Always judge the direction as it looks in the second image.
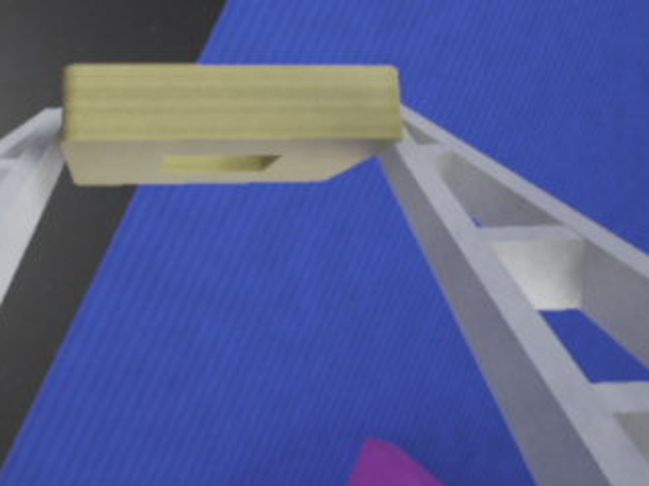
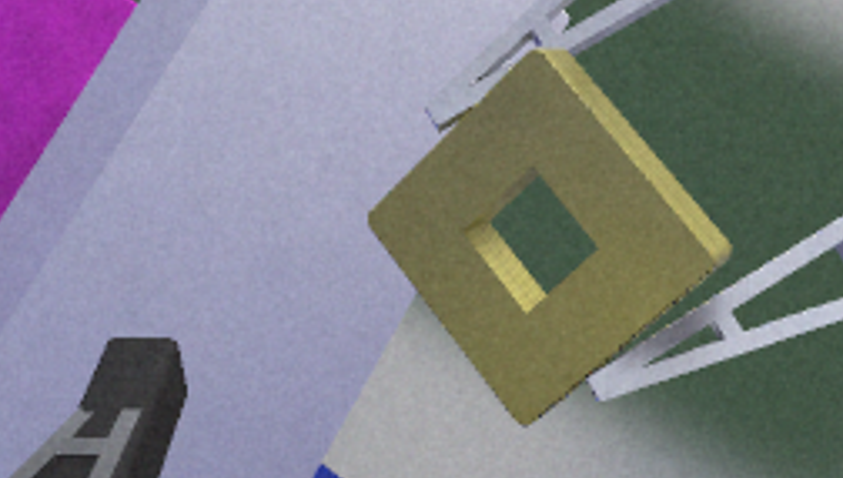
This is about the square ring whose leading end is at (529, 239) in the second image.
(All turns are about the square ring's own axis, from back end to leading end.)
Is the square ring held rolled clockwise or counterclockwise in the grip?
Counterclockwise
